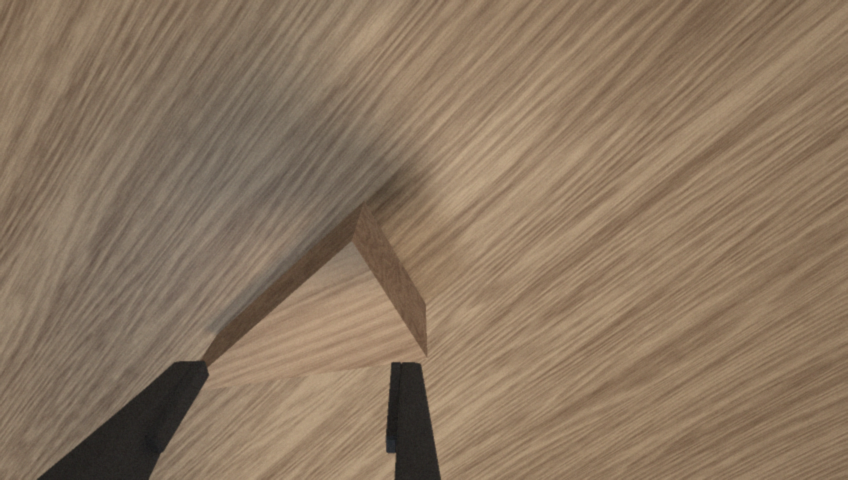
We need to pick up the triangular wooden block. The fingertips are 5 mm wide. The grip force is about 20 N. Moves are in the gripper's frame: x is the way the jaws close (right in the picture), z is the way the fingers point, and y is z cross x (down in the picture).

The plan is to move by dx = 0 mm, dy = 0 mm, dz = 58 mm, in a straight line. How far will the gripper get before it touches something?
All the way
